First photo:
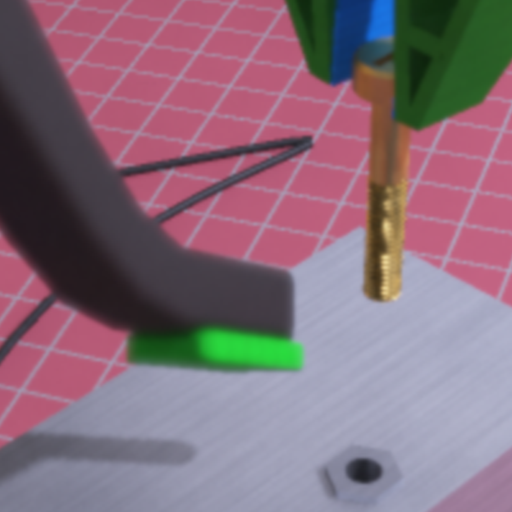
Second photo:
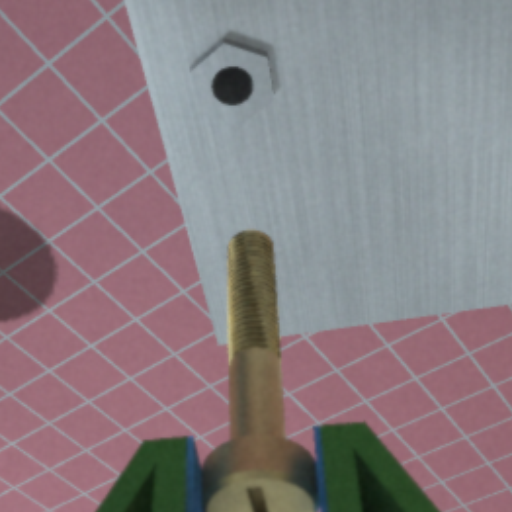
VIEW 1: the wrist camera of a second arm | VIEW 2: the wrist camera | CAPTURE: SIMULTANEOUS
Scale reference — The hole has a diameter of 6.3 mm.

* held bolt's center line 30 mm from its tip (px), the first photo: [390, 121]
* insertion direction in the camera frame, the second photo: [0.01, -0.74, 0.67]
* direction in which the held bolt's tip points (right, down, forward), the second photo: [0.01, -0.74, 0.67]
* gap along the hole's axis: 34.1 mm
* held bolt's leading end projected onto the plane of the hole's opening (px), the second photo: [245, 107]
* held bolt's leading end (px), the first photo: [381, 292]
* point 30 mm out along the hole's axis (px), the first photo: [370, 327]
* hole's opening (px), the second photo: [232, 86]
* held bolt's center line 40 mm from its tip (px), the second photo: [260, 507]
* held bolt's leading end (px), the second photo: [250, 247]
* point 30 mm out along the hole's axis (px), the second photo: [234, 205]
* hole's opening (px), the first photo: [363, 470]
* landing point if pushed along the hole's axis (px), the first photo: [372, 456]
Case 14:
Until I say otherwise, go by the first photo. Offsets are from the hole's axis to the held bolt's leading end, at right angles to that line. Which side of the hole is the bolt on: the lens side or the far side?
the far side
